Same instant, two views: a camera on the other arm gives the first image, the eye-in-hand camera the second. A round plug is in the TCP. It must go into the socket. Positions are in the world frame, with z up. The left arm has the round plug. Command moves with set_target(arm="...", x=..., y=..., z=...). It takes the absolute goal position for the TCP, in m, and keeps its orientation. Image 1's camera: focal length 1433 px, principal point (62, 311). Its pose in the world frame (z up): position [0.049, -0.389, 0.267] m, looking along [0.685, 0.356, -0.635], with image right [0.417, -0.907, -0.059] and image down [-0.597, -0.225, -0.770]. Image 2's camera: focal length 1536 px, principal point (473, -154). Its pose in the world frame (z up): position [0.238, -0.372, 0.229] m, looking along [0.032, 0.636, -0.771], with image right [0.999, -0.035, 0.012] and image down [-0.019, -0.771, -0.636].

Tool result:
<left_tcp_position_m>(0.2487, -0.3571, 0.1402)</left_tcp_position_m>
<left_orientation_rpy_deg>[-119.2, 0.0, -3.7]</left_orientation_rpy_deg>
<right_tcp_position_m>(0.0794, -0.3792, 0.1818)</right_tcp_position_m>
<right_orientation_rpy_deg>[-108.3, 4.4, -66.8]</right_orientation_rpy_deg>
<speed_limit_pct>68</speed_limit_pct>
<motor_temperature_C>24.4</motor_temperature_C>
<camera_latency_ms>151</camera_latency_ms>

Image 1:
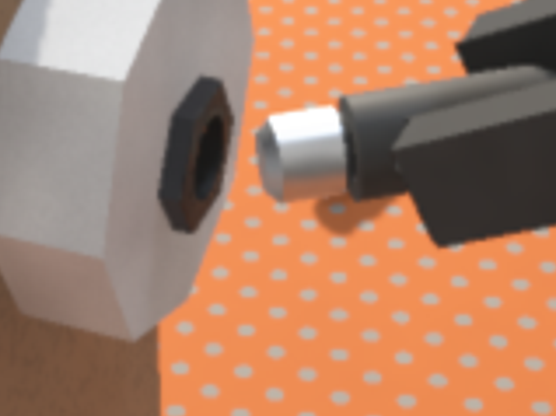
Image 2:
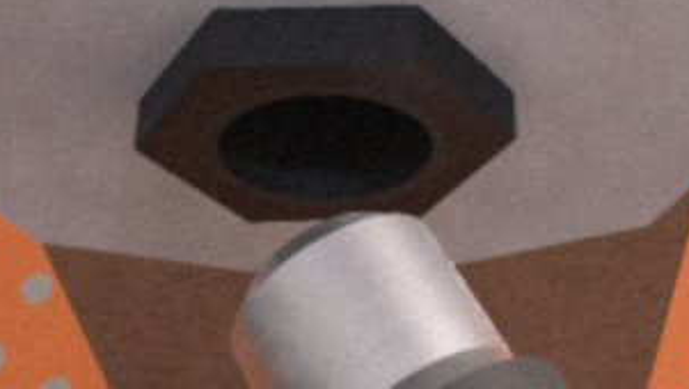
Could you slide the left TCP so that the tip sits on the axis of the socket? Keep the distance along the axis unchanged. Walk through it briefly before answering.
Now at (0.2487, -0.3571, 0.1402)
Move by (0.0002, 0.0000, -0.0012)
x: 0.2487 + 0.0002 = 0.2489
y: -0.3571 + 0.0000 = -0.3571
z: 0.1402 - 0.0012 = 0.1390
Final answer: set_target(arm="left", x=0.2489, y=-0.3571, z=0.1390)

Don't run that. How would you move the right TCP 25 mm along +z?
set_target(arm="right", x=0.0794, y=-0.3792, z=0.2068)
